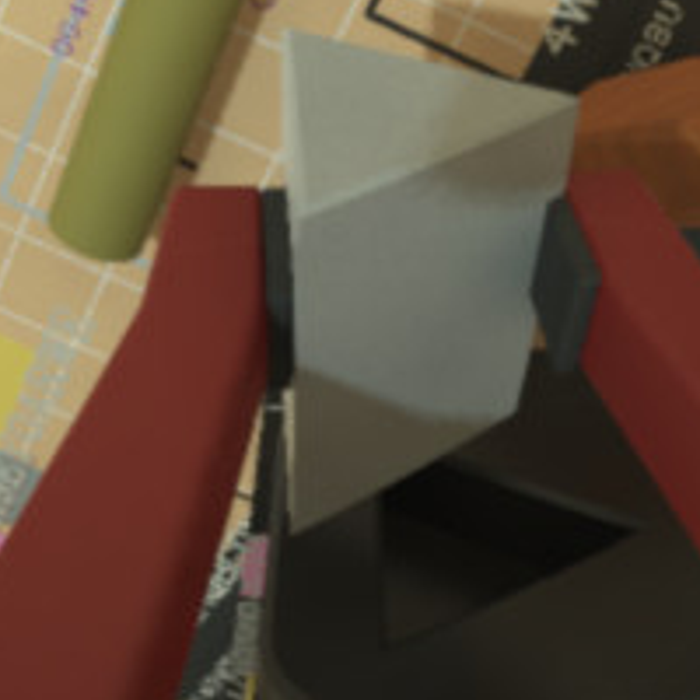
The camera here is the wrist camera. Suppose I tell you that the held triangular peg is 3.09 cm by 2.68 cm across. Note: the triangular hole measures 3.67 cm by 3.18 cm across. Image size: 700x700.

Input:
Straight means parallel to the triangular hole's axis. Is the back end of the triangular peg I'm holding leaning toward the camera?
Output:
Yes.
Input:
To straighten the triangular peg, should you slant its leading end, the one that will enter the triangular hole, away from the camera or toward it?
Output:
toward
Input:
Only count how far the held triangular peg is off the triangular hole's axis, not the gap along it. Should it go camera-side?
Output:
Yes.
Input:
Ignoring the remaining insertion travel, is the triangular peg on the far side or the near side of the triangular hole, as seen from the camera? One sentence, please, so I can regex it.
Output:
It is on the far side.
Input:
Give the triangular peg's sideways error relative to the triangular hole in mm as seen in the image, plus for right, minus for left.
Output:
-15 mm
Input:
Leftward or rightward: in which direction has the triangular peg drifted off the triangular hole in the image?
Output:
Leftward
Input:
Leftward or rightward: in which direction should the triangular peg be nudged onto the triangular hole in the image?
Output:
Rightward
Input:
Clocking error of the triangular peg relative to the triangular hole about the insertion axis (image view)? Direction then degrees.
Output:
CCW 5 deg
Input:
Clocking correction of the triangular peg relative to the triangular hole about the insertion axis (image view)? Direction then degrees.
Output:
CW 5 deg
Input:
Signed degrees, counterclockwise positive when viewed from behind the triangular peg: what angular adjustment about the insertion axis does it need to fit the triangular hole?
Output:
-5
